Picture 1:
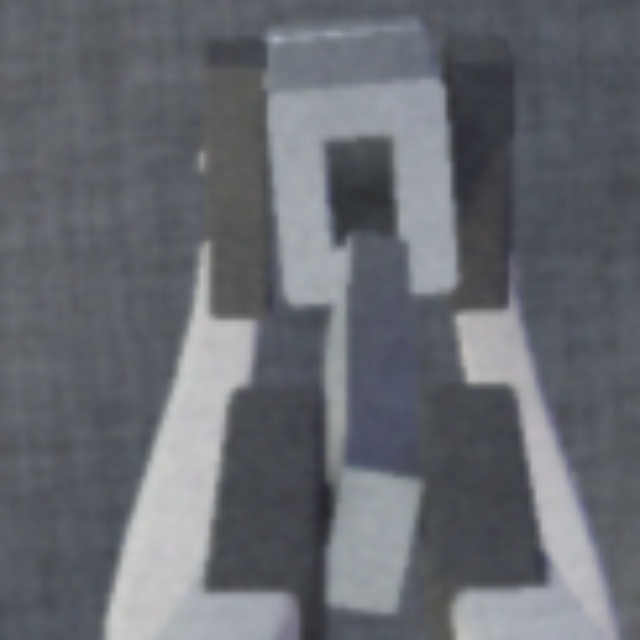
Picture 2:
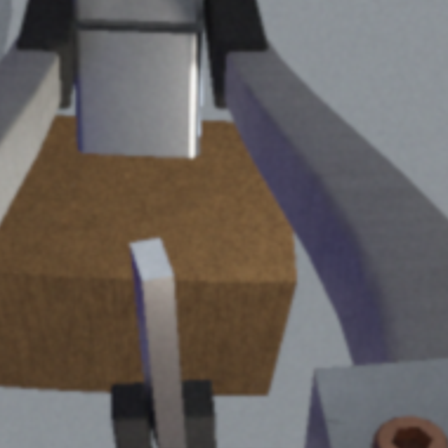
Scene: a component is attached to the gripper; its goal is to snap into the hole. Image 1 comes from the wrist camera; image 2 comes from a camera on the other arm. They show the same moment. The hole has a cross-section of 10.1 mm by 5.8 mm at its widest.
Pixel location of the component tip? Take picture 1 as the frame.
(367, 289)
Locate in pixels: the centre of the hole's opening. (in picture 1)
(363, 193)
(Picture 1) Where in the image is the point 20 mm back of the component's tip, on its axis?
(368, 391)
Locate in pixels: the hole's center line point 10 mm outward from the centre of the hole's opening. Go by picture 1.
(369, 232)
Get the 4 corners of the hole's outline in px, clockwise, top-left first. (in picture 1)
(325, 141), (392, 135), (401, 244), (335, 251)
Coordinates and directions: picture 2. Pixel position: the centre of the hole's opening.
(142, 115)
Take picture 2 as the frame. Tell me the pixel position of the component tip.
(151, 259)
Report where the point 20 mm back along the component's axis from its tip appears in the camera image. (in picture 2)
(159, 351)
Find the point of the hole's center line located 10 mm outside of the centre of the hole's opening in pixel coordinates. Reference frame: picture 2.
(143, 176)
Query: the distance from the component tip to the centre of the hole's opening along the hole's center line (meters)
0.0259
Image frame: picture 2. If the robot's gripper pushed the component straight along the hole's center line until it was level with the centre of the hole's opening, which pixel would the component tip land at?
(149, 110)
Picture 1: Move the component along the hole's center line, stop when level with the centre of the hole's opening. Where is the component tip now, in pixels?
(352, 181)
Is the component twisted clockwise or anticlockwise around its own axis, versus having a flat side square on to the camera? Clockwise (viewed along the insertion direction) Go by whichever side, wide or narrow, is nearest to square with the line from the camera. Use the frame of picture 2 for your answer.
clockwise
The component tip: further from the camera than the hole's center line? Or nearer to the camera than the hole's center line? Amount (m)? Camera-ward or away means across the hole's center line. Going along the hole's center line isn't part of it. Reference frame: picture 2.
0.0012 m further
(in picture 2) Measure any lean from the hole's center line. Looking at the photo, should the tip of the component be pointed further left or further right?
It should be pointed further right.
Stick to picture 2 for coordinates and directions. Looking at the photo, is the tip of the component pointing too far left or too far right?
It's pointing too far left.
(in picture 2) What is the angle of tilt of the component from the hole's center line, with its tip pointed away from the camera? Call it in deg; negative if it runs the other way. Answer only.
-1
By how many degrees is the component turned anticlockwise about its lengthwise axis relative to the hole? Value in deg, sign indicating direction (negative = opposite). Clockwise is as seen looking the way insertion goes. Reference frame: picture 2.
-16
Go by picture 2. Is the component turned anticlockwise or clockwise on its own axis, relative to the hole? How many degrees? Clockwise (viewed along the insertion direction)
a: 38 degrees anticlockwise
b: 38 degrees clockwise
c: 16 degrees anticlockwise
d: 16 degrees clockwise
d
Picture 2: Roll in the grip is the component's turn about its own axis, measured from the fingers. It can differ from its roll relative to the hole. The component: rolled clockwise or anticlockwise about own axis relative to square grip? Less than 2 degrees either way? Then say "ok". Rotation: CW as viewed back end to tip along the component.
clockwise
